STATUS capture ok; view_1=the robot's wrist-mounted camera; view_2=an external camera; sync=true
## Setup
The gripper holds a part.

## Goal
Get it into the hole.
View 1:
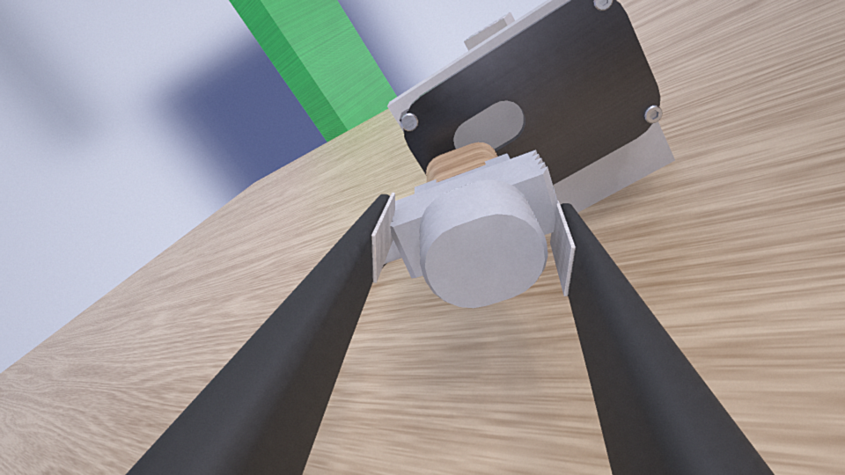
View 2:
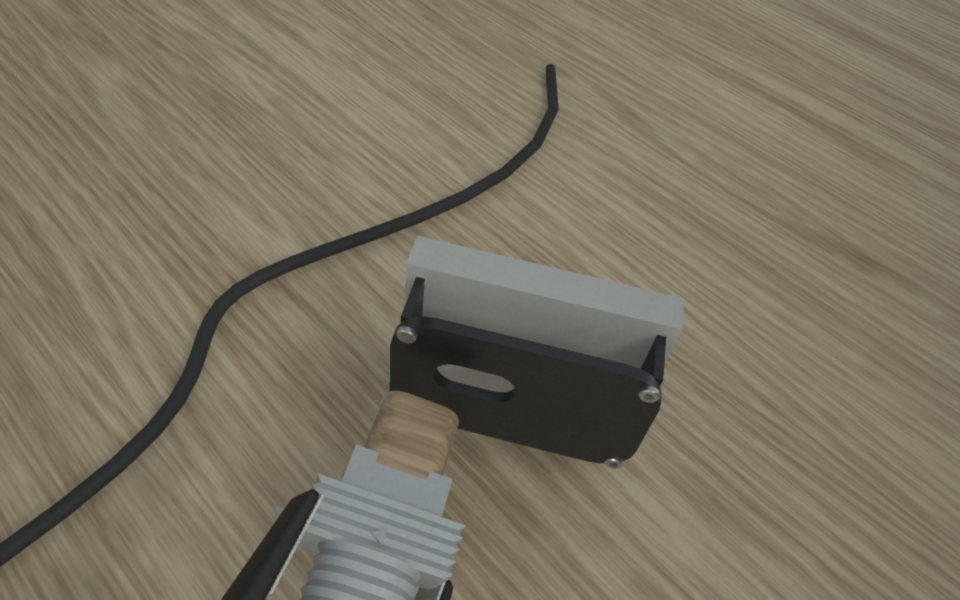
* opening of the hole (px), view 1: [489, 131]
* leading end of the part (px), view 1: [461, 165]
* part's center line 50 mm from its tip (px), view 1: [476, 228]
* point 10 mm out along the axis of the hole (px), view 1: [492, 137]
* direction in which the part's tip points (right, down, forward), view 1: [0.00, -0.46, 0.89]
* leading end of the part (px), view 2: [421, 407]
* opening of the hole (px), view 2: [474, 383]
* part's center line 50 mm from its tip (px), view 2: [369, 562]
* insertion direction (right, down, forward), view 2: [0.22, -0.73, 0.64]
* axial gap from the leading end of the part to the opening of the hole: 11.9 mm
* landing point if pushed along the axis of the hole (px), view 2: [431, 377]
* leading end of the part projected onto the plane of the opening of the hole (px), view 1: [459, 157]
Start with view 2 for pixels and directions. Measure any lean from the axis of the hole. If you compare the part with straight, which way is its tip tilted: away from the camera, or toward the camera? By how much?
Toward the camera, 5 degrees
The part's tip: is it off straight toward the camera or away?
Toward, by 5°.
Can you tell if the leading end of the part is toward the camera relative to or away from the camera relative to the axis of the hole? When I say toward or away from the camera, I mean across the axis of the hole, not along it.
away
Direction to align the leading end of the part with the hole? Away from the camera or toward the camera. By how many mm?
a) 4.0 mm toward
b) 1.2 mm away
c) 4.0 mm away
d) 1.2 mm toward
a
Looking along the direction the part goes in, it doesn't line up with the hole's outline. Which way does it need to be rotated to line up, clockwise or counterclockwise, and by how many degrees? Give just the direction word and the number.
counterclockwise 11
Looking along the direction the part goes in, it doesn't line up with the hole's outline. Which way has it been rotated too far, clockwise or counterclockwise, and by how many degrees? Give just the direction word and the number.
clockwise 11
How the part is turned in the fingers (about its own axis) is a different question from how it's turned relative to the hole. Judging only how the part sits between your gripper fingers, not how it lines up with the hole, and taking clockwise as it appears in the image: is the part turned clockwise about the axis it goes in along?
No
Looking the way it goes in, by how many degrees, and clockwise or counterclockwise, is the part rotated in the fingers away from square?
It's rotated 21° counterclockwise away from square.
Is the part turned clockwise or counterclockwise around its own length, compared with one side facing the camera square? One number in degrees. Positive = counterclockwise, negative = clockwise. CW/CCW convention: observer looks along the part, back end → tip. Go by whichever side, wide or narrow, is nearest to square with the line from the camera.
-3
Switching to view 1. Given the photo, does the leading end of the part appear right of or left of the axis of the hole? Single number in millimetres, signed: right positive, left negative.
-10.6
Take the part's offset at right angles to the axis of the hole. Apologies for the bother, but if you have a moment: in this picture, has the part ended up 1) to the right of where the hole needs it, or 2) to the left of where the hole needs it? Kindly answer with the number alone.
2
